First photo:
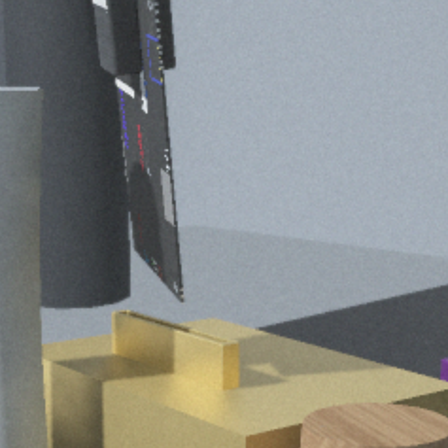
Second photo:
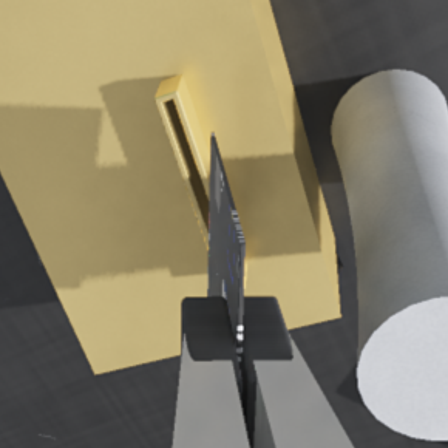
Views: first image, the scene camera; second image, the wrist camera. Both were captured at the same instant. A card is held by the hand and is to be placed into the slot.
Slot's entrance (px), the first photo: (171, 325)
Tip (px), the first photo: (157, 275)
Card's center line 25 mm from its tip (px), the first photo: (150, 196)
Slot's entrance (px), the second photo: (202, 199)
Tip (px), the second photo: (210, 238)
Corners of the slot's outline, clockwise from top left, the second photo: (161, 102), (173, 98), (238, 286), (227, 289)
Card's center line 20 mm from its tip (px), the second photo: (214, 264)
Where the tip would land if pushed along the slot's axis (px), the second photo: (214, 213)
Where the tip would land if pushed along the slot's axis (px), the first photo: (158, 323)

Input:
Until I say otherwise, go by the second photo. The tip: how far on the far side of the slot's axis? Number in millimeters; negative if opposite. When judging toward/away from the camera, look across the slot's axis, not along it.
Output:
3.2

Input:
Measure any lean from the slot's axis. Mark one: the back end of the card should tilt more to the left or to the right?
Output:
left

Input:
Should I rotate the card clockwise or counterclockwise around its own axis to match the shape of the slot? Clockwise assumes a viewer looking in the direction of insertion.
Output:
Counterclockwise

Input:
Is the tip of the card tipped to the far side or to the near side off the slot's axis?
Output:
Far side

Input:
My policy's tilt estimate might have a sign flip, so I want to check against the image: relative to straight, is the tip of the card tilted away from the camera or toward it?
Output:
The tip is tilted away from the camera.
